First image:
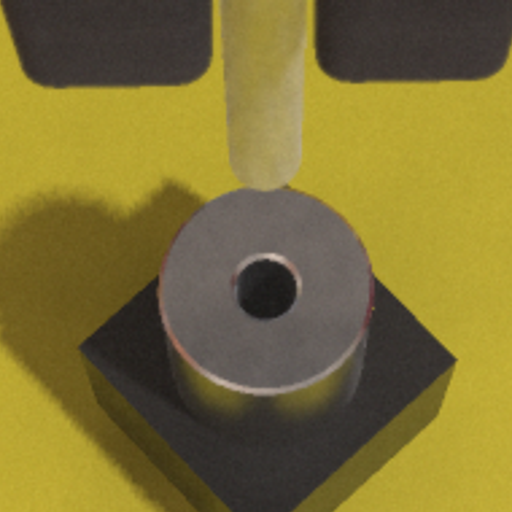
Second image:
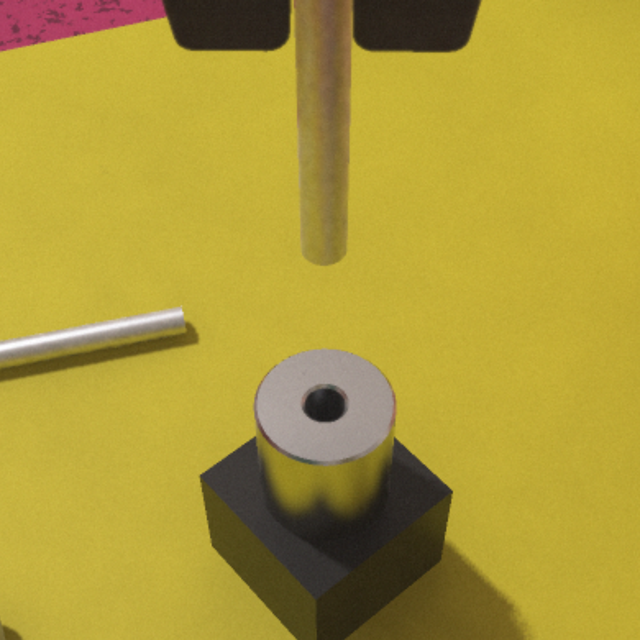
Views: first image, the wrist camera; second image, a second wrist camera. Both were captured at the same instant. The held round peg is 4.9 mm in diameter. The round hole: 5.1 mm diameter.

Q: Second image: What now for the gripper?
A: It's lined up and straight, so slide it straight in.

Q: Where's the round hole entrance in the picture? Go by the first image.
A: [265, 287]

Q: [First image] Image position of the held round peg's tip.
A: [265, 156]

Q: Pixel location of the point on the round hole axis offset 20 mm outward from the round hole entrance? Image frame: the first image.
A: [264, 199]

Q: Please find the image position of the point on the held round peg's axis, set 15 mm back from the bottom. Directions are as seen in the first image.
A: [263, 57]

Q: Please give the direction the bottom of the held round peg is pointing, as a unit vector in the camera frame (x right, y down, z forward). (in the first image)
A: [0.02, 0.12, 0.99]

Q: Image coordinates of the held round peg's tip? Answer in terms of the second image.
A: [324, 248]

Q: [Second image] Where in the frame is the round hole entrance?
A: [325, 403]

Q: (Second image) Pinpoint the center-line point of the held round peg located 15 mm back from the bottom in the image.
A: [323, 138]

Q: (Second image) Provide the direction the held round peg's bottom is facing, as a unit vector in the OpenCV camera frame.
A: [0.02, 0.58, 0.82]

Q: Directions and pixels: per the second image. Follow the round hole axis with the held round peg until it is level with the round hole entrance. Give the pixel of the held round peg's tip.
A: [324, 402]

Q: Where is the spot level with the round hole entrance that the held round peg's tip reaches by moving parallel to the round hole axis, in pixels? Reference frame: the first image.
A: [266, 288]
